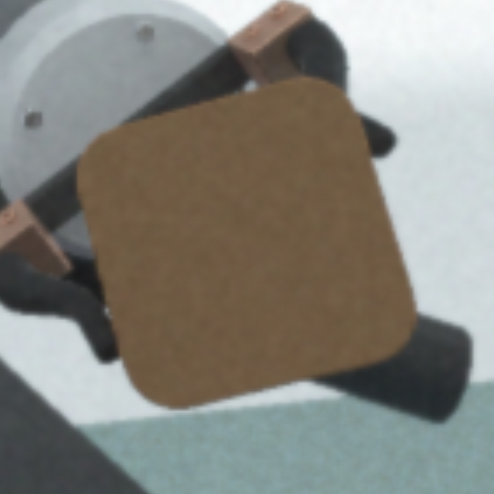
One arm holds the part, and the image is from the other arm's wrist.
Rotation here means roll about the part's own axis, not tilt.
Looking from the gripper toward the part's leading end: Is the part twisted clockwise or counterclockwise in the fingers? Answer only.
Counterclockwise
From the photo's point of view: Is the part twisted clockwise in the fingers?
Yes
